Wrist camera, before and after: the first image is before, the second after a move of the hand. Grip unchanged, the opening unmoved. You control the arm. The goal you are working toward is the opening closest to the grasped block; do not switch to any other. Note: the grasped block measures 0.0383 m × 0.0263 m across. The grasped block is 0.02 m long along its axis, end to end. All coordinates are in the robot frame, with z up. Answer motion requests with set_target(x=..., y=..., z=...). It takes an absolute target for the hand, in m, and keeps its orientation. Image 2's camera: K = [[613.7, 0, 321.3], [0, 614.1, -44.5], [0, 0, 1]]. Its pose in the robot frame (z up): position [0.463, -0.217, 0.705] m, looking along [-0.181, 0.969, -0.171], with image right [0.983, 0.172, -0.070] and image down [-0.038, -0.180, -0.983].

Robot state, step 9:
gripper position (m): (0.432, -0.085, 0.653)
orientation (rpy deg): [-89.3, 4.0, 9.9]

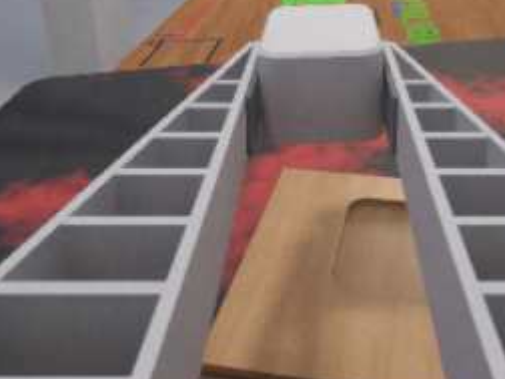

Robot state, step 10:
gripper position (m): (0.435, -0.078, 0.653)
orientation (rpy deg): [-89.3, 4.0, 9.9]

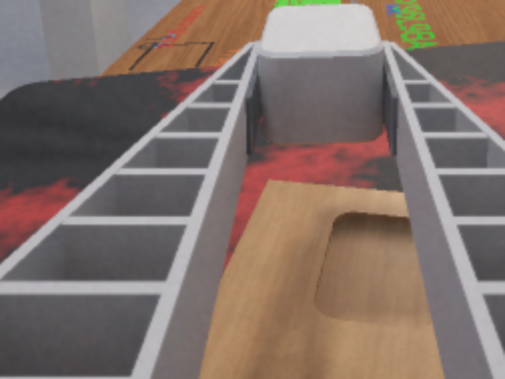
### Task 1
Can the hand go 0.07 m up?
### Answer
set_target(x=0.435, y=-0.078, z=0.723)

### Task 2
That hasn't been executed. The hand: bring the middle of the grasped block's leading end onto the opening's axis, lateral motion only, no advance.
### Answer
set_target(x=0.449, y=-0.078, z=0.652)

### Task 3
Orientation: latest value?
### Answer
[-89.3, 4.0, 9.9]
